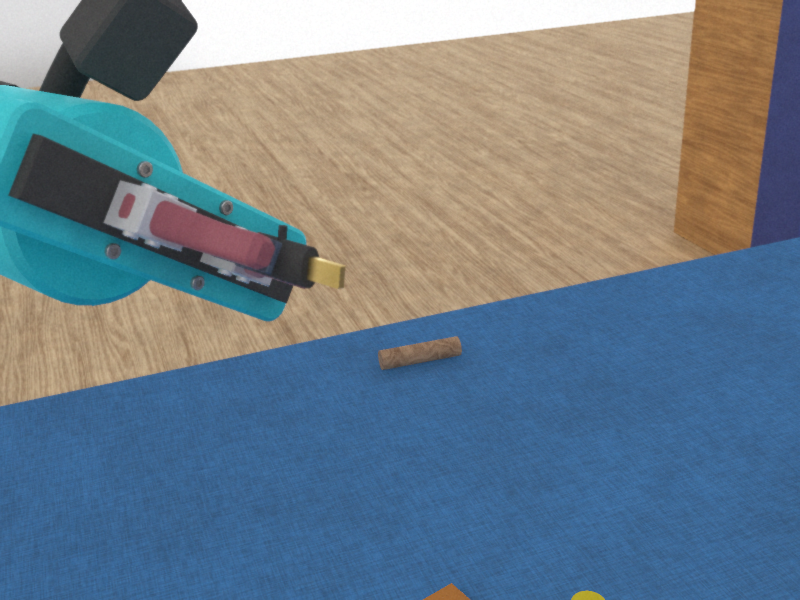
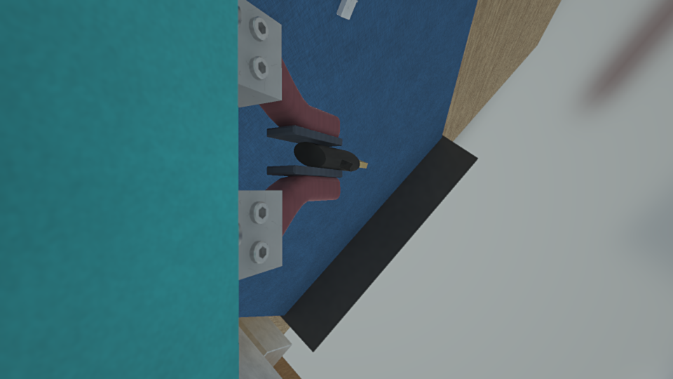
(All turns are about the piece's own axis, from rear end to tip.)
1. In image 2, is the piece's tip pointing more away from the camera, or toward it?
Away

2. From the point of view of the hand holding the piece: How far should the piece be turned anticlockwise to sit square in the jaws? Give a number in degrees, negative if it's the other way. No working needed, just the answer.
22.2
